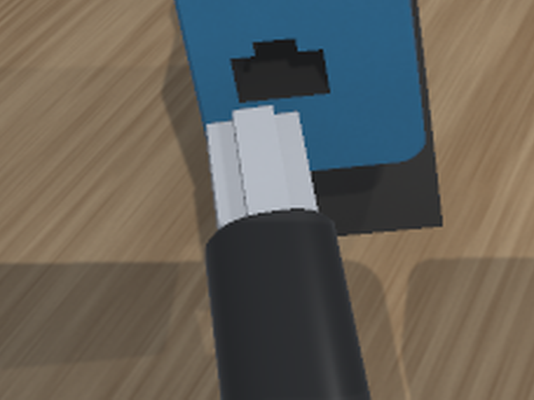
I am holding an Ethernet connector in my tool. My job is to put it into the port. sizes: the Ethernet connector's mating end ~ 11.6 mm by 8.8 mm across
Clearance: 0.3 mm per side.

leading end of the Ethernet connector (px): [252, 130]
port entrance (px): [280, 76]
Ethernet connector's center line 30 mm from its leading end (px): [290, 369]
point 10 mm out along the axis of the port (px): [276, 127]
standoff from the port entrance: 5.6 mm
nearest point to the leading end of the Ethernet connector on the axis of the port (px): [278, 104]
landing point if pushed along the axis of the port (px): [255, 102]
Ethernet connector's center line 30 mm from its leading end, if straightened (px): [229, 326]
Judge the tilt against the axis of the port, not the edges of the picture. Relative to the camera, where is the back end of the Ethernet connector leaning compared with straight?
Away from the camera
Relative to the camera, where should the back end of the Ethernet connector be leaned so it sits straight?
Toward the camera
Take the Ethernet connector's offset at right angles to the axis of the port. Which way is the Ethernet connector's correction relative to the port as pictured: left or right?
Right
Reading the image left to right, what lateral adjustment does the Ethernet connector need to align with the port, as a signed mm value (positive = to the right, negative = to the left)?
+3.0 mm
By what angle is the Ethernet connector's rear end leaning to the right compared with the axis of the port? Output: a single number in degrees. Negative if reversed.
13
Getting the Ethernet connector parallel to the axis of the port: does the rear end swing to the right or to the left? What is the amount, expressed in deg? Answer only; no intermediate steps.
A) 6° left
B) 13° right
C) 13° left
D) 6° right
C
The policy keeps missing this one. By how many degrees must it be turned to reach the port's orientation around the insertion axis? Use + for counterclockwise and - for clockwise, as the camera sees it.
9°
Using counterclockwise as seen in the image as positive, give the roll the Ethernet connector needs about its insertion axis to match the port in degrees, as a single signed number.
9
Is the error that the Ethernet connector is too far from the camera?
Yes
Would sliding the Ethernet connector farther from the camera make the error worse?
Yes
